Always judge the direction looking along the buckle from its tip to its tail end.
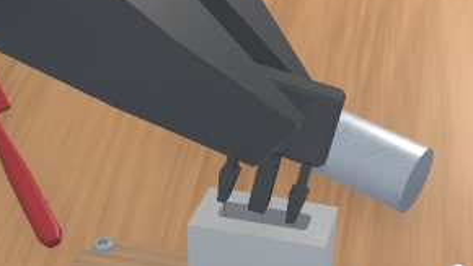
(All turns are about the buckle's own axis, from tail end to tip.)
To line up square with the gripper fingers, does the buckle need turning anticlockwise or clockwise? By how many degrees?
0 degrees
